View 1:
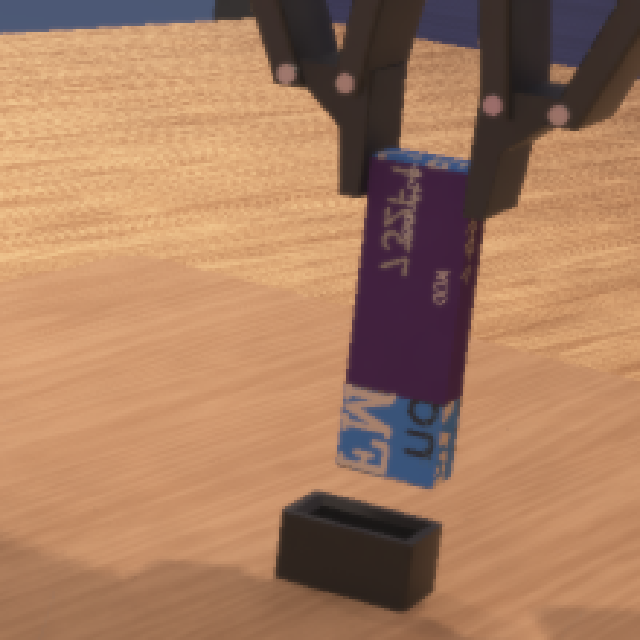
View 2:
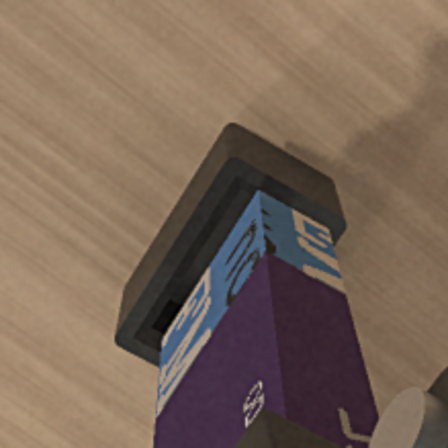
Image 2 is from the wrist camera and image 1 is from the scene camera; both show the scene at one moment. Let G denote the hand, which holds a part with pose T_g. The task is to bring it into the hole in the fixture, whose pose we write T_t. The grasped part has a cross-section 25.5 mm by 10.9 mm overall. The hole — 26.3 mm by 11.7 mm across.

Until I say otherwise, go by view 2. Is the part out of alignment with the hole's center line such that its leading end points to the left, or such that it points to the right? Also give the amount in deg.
0.4° left
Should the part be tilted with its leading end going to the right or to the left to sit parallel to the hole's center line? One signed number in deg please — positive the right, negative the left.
+0.4
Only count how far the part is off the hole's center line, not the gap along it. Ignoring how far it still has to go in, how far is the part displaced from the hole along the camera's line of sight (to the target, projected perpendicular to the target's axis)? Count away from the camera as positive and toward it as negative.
-5.7 mm
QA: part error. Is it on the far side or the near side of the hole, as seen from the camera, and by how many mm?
Near side, 5.7 mm
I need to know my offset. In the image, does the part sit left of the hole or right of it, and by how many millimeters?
Right of it, 2.2 mm
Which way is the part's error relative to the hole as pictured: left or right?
Right
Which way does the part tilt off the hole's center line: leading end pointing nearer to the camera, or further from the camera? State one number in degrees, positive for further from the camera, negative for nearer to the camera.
-0.1
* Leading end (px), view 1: (392, 473)
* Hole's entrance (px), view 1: (362, 516)
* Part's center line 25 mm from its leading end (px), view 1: (404, 376)
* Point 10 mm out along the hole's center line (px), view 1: (366, 478)
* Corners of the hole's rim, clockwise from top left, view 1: (303, 510), (323, 498), (421, 523), (402, 536)
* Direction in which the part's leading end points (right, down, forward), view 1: [-0.05, 0.95, 0.31]
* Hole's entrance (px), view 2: (228, 283)
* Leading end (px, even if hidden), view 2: (243, 282)
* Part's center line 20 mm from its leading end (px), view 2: (248, 352)
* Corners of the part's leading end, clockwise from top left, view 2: (260, 196), (318, 228), (227, 363), (171, 334)
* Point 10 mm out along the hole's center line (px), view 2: (229, 313)
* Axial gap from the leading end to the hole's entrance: 12.4 mm
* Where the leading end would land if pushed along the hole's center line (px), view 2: (241, 247)
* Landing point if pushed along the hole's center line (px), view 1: (386, 521)
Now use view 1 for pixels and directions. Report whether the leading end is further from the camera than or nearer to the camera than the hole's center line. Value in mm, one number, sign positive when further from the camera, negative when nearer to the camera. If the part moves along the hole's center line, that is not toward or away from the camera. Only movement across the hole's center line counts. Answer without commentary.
-1.0
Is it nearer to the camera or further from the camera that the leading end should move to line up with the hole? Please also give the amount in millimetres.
1.0 mm further
